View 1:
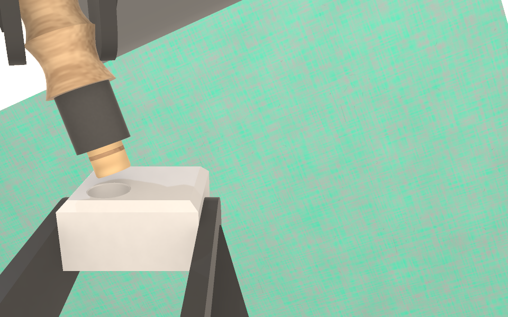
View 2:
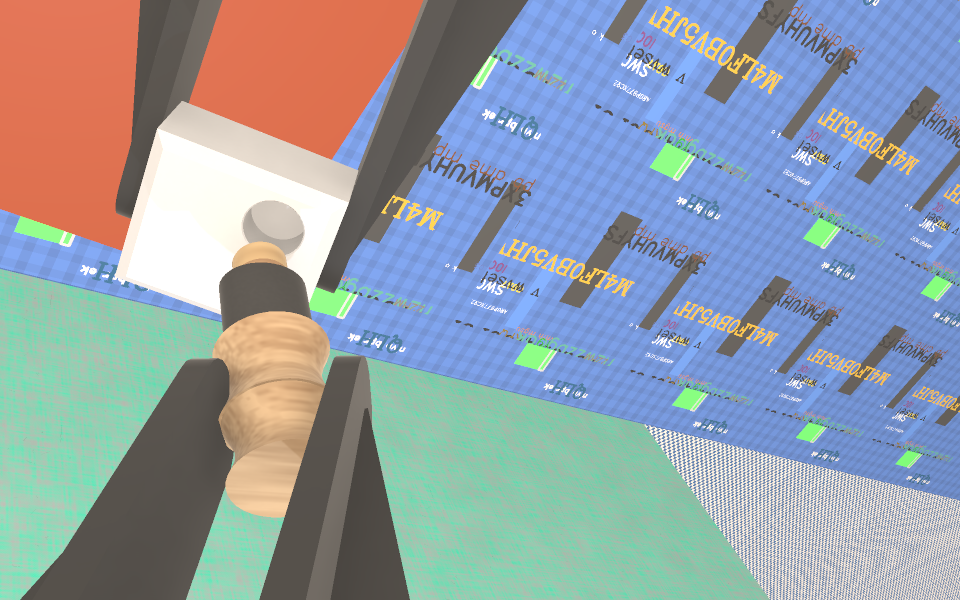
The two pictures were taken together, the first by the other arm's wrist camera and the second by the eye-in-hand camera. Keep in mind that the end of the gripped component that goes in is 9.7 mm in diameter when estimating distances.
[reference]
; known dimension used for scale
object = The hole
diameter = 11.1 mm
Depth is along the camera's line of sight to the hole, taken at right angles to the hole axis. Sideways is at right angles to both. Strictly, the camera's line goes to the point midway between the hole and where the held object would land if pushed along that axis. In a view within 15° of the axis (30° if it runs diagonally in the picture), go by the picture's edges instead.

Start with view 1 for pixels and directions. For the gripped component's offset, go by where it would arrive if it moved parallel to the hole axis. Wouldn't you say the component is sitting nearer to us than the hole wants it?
No
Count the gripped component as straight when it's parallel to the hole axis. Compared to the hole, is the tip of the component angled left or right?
Right.
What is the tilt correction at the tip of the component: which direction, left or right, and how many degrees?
Left, 16°
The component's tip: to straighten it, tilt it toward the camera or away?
Away, by 14°.
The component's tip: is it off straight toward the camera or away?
Toward, by 14°.
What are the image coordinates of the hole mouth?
(108, 190)
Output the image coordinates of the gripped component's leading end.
(114, 172)
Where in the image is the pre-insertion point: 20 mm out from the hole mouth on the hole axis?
(102, 116)
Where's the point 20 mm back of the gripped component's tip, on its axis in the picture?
(87, 102)
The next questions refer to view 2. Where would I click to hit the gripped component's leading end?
(259, 261)
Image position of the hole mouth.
(273, 229)
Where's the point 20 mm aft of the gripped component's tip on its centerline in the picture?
(269, 337)
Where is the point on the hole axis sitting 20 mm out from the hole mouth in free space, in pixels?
(250, 279)
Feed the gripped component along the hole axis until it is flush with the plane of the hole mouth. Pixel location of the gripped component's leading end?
(262, 253)
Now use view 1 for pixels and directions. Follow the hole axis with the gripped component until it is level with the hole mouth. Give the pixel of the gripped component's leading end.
(115, 183)
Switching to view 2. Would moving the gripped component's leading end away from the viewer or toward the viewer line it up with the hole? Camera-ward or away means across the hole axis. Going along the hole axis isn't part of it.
toward
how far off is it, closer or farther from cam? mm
farther, 5 mm
